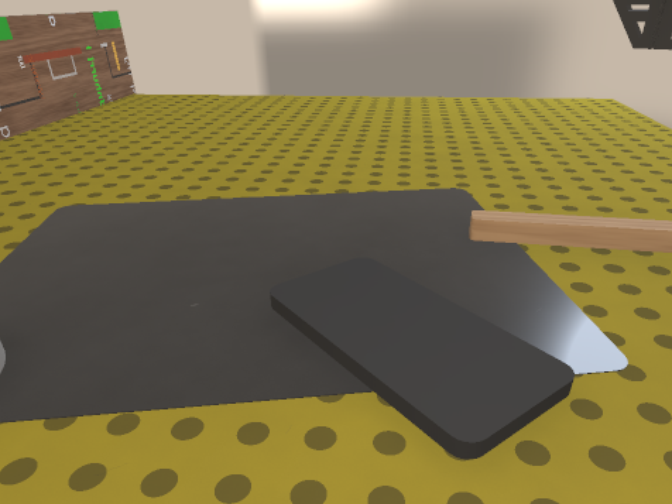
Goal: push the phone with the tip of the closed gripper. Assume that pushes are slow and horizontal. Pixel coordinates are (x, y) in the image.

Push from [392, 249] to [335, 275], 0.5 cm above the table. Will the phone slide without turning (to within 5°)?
No
